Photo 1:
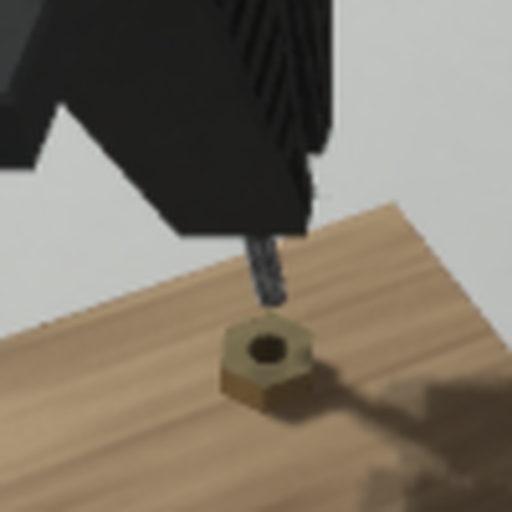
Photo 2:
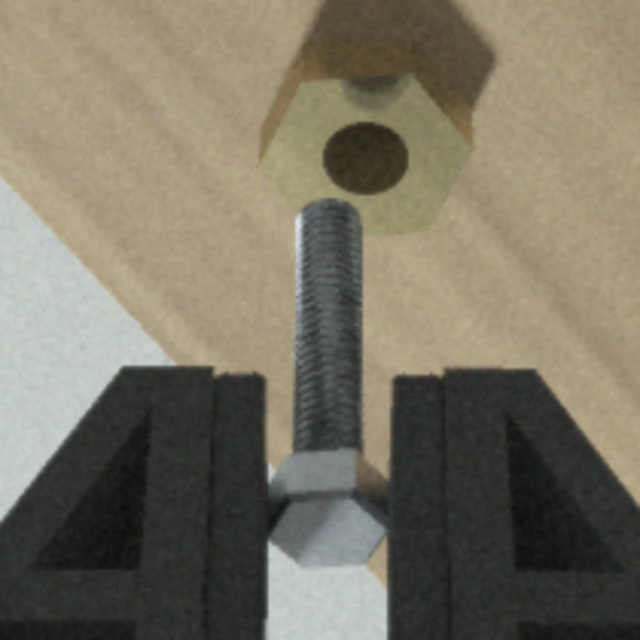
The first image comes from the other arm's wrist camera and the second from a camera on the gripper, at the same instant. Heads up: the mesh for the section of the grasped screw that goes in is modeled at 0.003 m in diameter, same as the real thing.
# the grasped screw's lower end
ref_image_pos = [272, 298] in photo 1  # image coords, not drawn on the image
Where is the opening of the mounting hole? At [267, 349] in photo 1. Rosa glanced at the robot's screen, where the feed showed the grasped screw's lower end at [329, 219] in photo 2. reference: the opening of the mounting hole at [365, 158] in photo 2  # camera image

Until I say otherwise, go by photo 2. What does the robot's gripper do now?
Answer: Swing the grasped screw's back end 11° closer to the camera, pivoting on its tip. Move the grasped screw 1.5 mm right. Then guide it straight in.
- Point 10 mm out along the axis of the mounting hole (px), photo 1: [269, 274]
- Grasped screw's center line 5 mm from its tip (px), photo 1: [263, 261]
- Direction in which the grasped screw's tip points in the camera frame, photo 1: [0.11, 0.81, 0.57]
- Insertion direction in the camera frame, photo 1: [-0.08, 0.82, 0.57]
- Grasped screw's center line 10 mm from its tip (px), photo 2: [328, 384]
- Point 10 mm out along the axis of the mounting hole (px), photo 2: [362, 281]
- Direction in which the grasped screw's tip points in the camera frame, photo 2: [-0.01, -0.70, 0.72]
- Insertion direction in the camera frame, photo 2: [0.00, -0.55, 0.83]
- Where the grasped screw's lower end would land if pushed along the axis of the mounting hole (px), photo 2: [332, 157]
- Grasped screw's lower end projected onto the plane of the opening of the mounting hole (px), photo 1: [271, 337]
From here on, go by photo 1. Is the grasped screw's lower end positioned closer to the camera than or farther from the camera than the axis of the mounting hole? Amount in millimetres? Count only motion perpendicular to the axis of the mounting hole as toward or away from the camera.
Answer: 1.5 mm farther
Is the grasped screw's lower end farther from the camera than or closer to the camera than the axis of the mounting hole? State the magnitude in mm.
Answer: 1.5 mm farther
